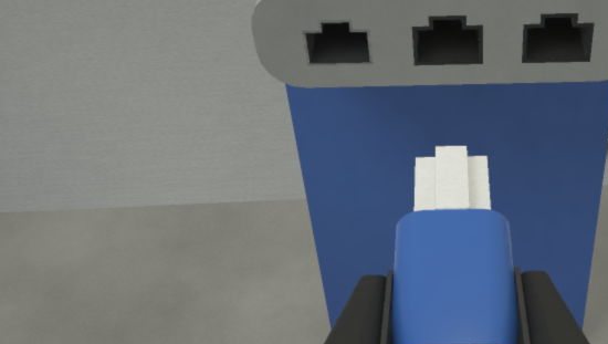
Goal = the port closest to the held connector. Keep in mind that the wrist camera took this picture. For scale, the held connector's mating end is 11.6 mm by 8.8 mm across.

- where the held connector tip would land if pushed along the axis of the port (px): [448, 45]

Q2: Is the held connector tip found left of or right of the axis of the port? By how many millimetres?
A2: 0.0 mm
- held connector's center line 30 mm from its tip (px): [454, 310]
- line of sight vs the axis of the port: 32°
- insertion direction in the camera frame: [-0.04, -0.68, 0.73]

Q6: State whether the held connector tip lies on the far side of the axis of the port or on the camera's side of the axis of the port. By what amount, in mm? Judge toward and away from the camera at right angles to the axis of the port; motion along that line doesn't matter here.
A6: 0.0 mm
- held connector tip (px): [451, 171]
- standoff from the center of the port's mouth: 38.6 mm
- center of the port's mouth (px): [448, 45]
